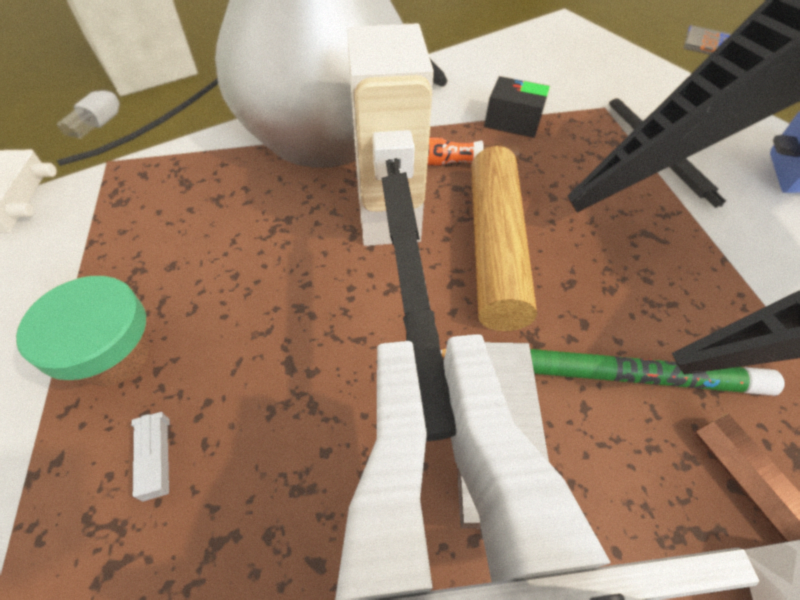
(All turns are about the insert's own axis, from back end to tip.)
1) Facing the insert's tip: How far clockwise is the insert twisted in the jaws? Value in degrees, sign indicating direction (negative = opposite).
12
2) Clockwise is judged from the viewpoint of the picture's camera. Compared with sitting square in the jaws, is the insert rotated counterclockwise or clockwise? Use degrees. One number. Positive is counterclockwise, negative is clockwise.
12
